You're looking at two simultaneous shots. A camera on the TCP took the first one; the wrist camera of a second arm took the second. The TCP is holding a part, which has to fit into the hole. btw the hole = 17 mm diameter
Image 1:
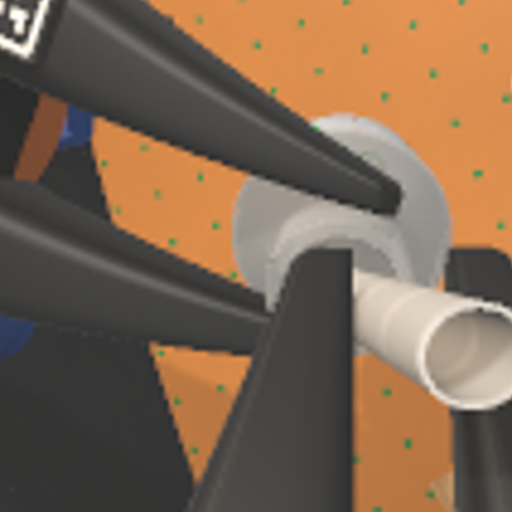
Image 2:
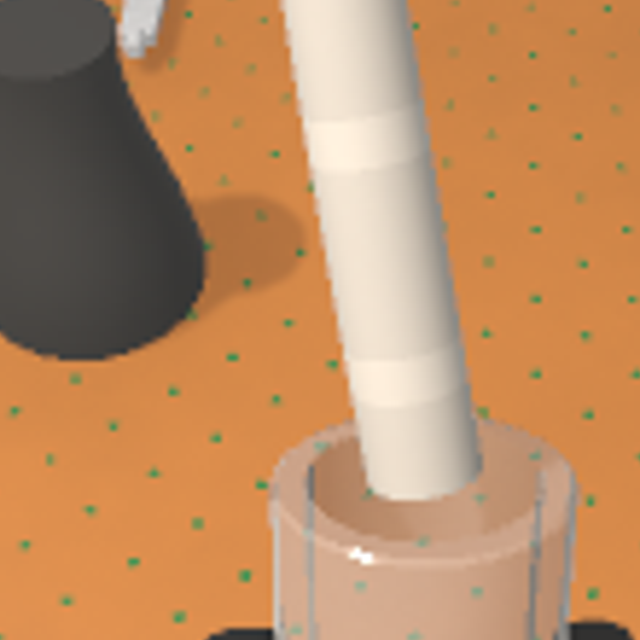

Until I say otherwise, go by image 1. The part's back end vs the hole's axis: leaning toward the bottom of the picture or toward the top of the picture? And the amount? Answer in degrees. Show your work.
Tip at [329, 289]
50 mm back along its center line: [382, 314]
If it were straight, that would be at [322, 374]
The difference has a component of 58.4 px toward the top of the picture
At about 8.71 px/mm, that's 58.4 / 8.71 = 6.7 mm
Its back end leans asin(6.7 / 50) = 8° that way, so its tip points toward the bottom of the picture
So: 8° up
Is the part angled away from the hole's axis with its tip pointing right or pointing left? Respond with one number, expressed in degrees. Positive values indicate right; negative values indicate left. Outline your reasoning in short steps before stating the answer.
Tip at [329, 289]
50 mm back along its center line: [382, 314]
If it were straight, that would be at [322, 374]
The difference has a component of 59.7 px right
At about 9.88 px/mm, that's 59.7 / 9.88 = 6.0 mm
Its back end leans asin(6.0 / 50) = 7° that way, so its tip points left
So: -7
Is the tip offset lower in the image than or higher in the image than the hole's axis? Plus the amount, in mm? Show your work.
Tip at [329, 289], hole at [340, 290]
Gap along the axis ≈ 1.5 mm
Pushed straight in, it lands at [329, 287]
Its miss has a component of 3.3 px toward the top of the picture
Scale that way ≈ 6.29 px/mm
Offset = 3.3 / 6.29 = 0.5 mm
So: 0.5 mm higher
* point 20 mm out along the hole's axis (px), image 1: [339, 318]
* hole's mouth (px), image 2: [424, 479]
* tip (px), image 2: [425, 473]
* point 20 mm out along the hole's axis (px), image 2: [429, 229]
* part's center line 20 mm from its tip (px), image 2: [380, 213]
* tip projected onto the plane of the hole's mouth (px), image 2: [424, 491]
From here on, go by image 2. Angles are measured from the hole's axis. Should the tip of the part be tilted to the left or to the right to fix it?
The tip should be tilted to the left.
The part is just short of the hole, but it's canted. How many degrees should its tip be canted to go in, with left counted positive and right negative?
+10°
